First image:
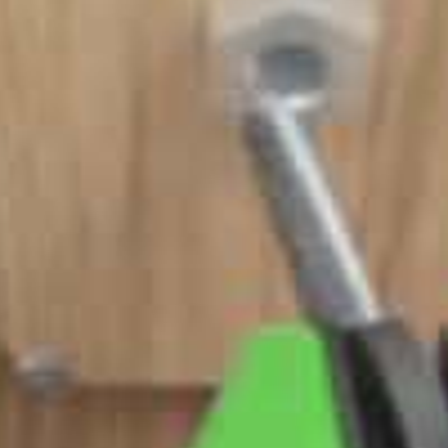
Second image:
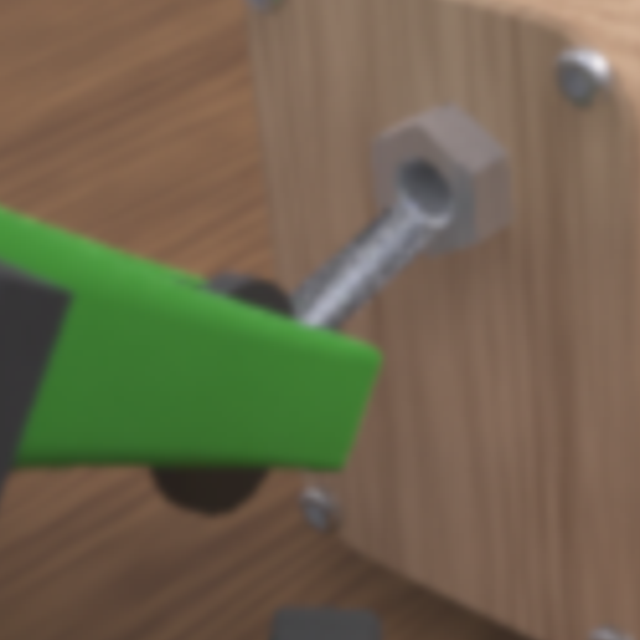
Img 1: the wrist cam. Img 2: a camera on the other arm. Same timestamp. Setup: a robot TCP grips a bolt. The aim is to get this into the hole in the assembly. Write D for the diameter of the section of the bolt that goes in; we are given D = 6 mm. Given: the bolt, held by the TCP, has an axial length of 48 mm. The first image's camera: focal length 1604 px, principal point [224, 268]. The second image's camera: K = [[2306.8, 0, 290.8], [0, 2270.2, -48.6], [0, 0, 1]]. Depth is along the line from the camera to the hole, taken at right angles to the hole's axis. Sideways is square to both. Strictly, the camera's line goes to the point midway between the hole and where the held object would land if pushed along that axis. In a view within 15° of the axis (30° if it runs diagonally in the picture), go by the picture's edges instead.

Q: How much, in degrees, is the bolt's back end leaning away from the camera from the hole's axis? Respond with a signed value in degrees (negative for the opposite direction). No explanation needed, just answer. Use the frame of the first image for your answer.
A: -2
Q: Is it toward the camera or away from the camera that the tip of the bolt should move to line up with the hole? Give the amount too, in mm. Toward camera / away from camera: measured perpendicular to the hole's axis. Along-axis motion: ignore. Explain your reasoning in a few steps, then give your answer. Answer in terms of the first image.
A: The first image: leading end at [269, 120], hole at [291, 76]
The second image: leading end at [406, 227], hole at [423, 191]
Let g be the gap along the axis, d the offset away from the first image's camera, and s the offset to the right in the first image
s ≈ -2.0 mm
In the first image it looks 3.8 mm out along the axis: 0.73 g + 0.68 d + 0.01 s = 3.8
In the second image it looks 2.4 mm across the axis (down is positive): 0.82 d + 0.57 s = 2.4
Solving: g = 1.2 mm, d = 4.3 mm
=> Toward, 4.3 mm
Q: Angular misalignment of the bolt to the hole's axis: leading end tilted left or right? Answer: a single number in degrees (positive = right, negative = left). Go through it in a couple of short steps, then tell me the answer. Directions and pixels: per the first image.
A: Leading end at [269, 120]
30 mm back along its center line: [370, 393]
If it were straight, that would be at [276, 411]
The difference has a component of 94.4 px right
At about 12.91 px/mm, that's 94.4 / 12.91 = 7.3 mm
Its back end leans asin(7.3 / 30) = 14° that way, so its leading end points left
=> -14
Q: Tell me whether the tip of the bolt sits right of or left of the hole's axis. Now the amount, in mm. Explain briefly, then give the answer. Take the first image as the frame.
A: Leading end at [269, 120], hole at [291, 76]
Gap along the axis ≈ 1.1 mm
Pushed straight in, it lands at [269, 110]
Its miss has a component of 23.0 px left
Scale that way ≈ 11.37 px/mm
Offset = 23.0 / 11.37 = 2.0 mm
=> Left, 2.0 mm
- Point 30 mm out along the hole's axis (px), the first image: [301, 368]
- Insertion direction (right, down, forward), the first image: [0.00, -0.81, 0.59]
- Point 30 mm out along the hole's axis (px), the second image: [221, 312]
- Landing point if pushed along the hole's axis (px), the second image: [413, 223]
